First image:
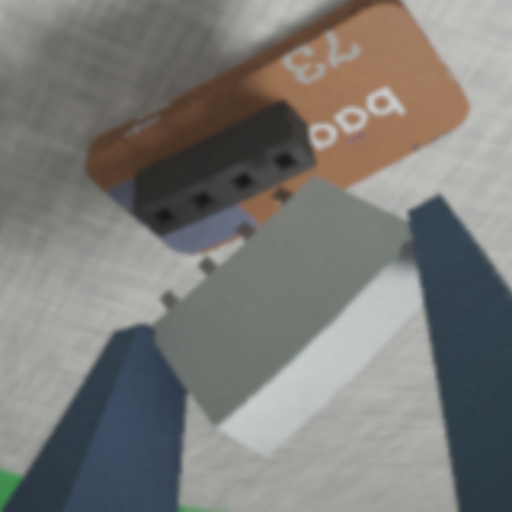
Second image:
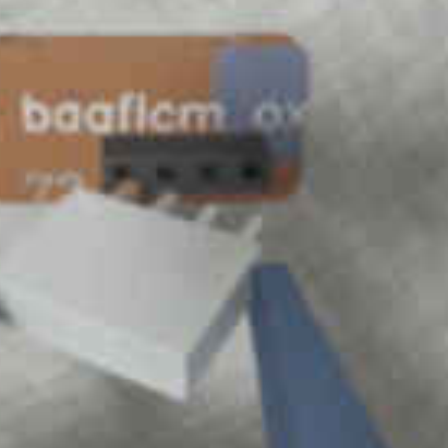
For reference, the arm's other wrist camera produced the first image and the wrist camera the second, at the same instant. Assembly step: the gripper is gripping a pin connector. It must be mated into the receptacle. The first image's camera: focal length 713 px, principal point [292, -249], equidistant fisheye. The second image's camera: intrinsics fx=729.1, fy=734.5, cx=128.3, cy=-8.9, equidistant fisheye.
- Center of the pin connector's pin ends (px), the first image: [225, 247]
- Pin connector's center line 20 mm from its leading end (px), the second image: [133, 274]
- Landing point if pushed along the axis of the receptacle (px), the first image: [222, 191]
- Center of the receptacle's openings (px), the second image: [187, 174]
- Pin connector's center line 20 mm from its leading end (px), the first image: [283, 299]
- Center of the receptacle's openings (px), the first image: [222, 192]
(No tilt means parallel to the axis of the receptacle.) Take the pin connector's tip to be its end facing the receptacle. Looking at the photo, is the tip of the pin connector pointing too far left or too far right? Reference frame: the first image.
It's pointing too far left.
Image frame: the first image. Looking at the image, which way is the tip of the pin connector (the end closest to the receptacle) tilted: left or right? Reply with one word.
left
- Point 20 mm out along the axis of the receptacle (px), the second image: [198, 225]
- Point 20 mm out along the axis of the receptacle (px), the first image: [227, 284]
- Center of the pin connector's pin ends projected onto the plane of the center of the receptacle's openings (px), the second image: [187, 174]
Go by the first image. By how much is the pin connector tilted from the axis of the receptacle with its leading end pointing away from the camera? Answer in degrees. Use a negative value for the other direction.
26
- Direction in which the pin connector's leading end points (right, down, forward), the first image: [-0.45, 0.25, 0.86]
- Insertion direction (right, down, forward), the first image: [-0.11, -0.19, 0.98]
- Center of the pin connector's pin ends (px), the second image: [193, 205]
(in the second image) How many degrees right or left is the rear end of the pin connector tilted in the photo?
33° left.
